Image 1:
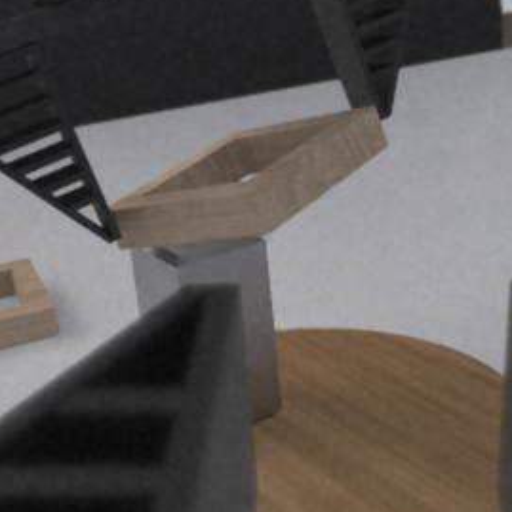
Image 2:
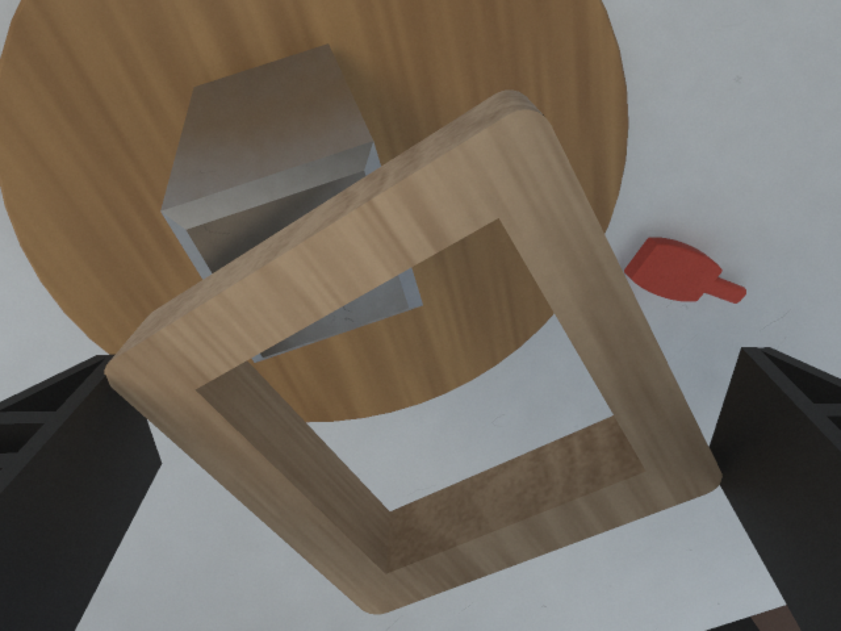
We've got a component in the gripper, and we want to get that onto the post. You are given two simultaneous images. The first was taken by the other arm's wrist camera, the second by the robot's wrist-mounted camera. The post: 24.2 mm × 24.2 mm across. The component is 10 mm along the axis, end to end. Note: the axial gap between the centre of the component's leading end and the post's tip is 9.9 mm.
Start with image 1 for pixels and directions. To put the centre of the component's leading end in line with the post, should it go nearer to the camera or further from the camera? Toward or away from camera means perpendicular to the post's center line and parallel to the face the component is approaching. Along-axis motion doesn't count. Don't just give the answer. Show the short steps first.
Image 1: leading end at (255, 196), post at (195, 233)
Image 2: leading end at (430, 376), post at (308, 272)
Let g be the gap along the axis, d the offset away from image 1's camera, and s the offset to the right in image 1
s ≈ 15.0 mm
In image 1 it looks 6.8 mm out along the axis: 0.94 g + 0.33 d - 0.01 s = 6.8
In image 2 it looks 14.3 mm out along the axis: 0.55 g - 0.81 d + 0.22 s = 14.3
Solving: g = 9.8 mm, d = -6.9 mm
Answer: further

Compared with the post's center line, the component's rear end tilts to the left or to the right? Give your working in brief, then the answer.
Leading end at (255, 196)
10 mm back along its center line: (239, 157)
If it were straight, that would be at (251, 155)
The difference has a component of 11.5 px to the left
At about 4.35 px/mm, that's 11.5 / 4.35 = 2.6 mm
Its rear end leans asin(2.6 / 10) = 15° that way, so its leading end points to the right
Answer: left

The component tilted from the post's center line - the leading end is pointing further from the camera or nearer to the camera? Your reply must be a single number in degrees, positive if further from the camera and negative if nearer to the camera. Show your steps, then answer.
Leading end at (255, 196)
10 mm back along its center line: (239, 157)
If it were straight, that would be at (251, 155)
The difference has a component of 0.8 px further from the camera
At about 1.18 px/mm, that's 0.8 / 1.18 = 0.7 mm
Its rear end leans asin(0.7 / 10) = 4° that way, so its leading end points nearer to the camera
Answer: -4

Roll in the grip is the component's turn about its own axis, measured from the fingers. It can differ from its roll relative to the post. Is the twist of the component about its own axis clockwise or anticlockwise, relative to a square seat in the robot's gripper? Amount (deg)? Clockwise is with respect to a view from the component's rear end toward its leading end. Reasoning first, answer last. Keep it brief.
Across its leading end, its midline runs from (186, 244) to (315, 155)
Square in the fingers, that would run from (159, 240) to (346, 155)
So it's rolled about 31° anticlockwise
Answer: 31° anticlockwise

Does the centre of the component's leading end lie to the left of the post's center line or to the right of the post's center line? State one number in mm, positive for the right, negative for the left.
15.0

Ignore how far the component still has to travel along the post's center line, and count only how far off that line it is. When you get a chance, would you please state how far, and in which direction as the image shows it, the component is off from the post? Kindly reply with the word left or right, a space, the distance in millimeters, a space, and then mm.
right 15.0 mm

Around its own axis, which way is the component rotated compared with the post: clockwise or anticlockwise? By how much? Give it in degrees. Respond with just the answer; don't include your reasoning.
18° anticlockwise

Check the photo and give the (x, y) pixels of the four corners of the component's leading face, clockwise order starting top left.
(115, 251), (246, 167), (392, 143), (267, 236)

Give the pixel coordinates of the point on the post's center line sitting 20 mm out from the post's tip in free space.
(186, 154)

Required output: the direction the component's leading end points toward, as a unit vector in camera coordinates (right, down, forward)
[0.33, 0.90, 0.29]

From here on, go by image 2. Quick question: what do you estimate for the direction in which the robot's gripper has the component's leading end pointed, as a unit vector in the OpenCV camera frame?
[0.01, -0.51, 0.86]

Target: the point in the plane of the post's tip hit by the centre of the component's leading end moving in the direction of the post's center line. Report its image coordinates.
(412, 326)

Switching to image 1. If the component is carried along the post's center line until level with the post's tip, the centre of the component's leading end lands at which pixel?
(259, 236)
